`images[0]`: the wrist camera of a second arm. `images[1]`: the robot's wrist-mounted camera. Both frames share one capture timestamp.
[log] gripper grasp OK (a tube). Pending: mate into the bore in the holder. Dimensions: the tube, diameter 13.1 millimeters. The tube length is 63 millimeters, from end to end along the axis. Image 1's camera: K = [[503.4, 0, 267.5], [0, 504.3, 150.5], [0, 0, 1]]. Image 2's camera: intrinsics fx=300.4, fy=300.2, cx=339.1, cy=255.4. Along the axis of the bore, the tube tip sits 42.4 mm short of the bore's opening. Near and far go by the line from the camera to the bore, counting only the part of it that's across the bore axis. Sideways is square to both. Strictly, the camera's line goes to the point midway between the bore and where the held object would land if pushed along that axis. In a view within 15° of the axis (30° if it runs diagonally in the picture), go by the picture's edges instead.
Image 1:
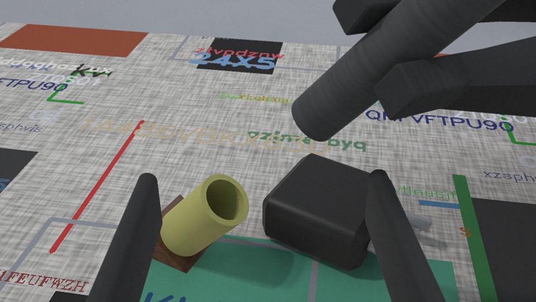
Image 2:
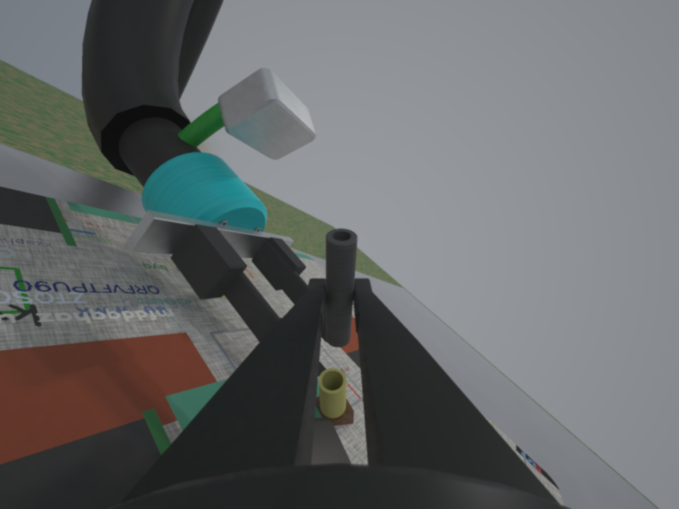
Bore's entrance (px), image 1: (225, 199)
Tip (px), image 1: (312, 119)
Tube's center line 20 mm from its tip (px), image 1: (366, 73)
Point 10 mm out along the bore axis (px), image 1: (243, 185)
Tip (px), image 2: (338, 337)
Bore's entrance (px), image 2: (332, 380)
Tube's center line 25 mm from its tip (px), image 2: (339, 302)
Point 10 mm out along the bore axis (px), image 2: (332, 370)
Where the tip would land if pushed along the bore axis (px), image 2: (338, 383)
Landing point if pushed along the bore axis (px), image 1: (226, 188)

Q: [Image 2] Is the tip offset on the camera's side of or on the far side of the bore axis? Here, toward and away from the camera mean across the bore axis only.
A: Camera's side

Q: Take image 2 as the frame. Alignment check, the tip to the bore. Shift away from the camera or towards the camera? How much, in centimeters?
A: 0.2 cm away

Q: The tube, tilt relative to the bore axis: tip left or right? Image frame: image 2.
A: Left

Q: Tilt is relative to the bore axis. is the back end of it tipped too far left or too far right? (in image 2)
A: right

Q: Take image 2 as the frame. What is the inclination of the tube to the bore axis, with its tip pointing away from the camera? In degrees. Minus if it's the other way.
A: 0

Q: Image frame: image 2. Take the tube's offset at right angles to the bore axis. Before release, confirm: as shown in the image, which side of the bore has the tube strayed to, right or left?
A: Right

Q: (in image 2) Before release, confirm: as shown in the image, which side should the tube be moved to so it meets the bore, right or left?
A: Left

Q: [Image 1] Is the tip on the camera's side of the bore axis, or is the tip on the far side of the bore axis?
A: Far side

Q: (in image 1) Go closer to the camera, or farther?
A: Closer.
